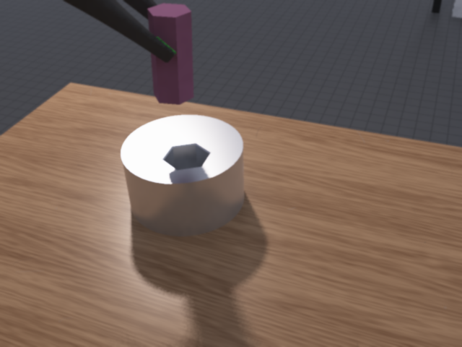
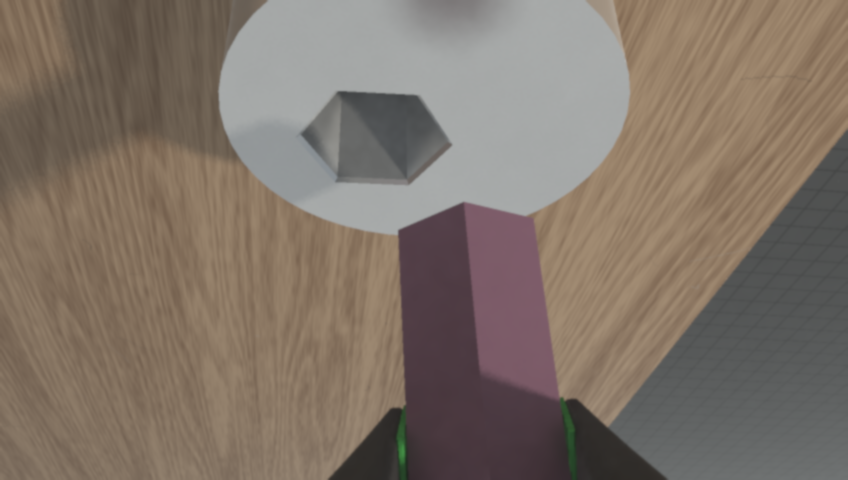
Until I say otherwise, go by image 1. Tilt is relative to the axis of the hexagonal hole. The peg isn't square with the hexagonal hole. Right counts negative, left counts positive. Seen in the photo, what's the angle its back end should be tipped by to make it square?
3°
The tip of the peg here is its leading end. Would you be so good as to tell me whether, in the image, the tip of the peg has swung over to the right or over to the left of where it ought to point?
It has swung 3° over to the left.
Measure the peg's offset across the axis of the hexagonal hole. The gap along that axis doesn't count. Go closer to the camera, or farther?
Closer.
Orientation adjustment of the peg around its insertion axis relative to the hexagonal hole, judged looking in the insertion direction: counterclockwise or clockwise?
counterclockwise
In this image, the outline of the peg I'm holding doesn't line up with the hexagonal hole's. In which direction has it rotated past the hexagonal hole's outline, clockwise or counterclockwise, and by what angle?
Clockwise, 20°.
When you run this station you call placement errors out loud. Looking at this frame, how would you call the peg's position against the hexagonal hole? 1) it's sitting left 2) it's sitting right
1
